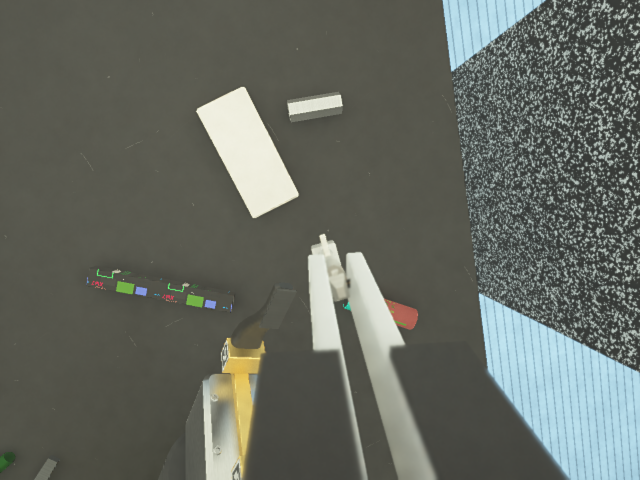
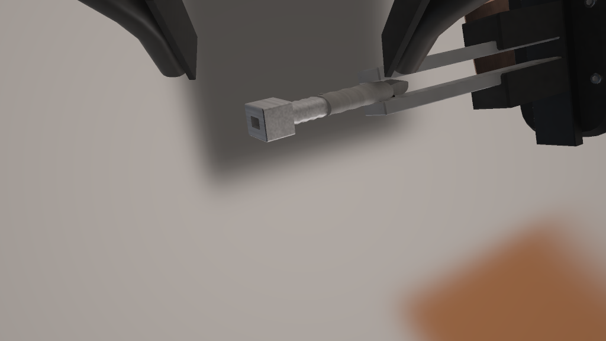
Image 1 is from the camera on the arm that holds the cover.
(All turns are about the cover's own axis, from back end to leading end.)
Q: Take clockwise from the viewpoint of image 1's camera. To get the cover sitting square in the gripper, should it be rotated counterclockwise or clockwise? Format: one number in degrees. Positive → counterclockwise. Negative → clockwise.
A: -13
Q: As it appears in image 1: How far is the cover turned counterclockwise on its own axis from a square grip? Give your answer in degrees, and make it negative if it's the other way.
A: 13
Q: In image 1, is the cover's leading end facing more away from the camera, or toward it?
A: away
